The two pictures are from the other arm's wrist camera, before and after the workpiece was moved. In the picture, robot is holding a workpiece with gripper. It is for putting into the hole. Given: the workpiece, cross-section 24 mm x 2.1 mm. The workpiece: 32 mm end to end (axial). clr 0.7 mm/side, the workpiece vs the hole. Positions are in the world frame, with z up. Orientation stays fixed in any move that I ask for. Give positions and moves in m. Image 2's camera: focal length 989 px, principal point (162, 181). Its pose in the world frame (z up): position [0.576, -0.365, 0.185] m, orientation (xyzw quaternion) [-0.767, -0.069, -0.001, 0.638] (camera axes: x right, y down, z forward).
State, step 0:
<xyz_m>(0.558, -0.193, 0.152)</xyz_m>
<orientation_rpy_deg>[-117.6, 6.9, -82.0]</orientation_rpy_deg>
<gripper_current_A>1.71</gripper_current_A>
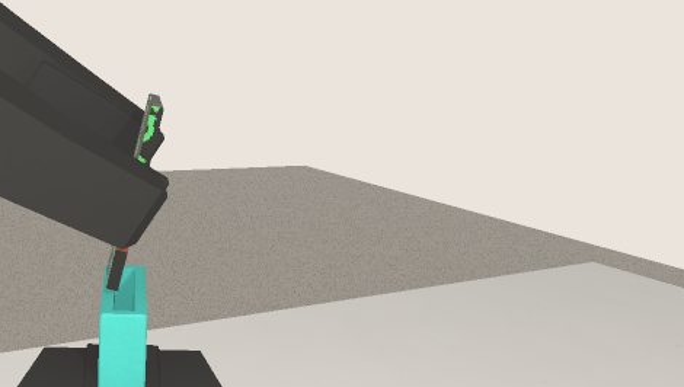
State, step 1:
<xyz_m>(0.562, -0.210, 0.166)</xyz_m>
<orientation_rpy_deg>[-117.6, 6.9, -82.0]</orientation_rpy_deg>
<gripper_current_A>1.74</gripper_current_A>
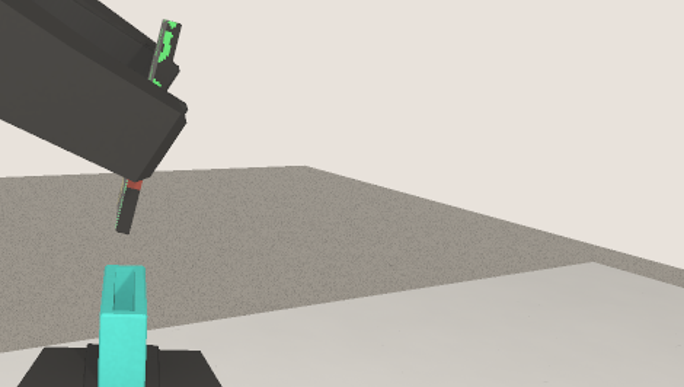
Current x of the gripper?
0.562 m
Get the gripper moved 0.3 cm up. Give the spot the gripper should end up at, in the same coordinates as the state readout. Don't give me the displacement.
(0.562, -0.210, 0.169)
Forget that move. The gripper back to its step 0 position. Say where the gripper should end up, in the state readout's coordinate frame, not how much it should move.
(0.558, -0.193, 0.152)
